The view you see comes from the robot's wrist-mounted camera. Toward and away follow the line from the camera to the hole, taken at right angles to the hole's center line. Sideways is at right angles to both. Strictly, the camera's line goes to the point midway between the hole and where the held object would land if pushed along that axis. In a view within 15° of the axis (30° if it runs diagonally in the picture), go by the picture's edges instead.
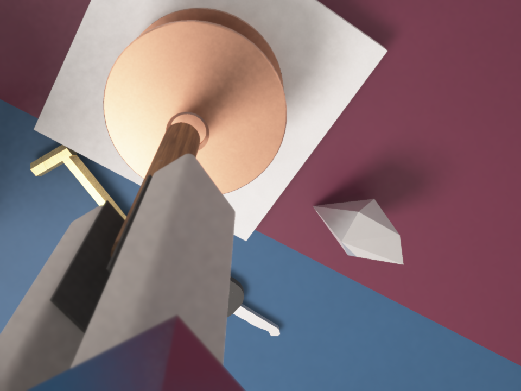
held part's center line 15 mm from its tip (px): (176, 156)
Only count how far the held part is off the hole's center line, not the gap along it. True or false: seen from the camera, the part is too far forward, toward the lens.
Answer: False
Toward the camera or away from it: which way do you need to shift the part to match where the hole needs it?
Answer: Toward
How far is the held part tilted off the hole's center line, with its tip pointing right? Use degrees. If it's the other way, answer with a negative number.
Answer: 0
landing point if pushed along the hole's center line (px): (183, 135)
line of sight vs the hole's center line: 23°
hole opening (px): (187, 132)
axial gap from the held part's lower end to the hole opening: 4.0 mm
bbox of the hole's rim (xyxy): [169, 115, 205, 149]
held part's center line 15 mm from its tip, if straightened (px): (176, 157)
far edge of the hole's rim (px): (182, 148)
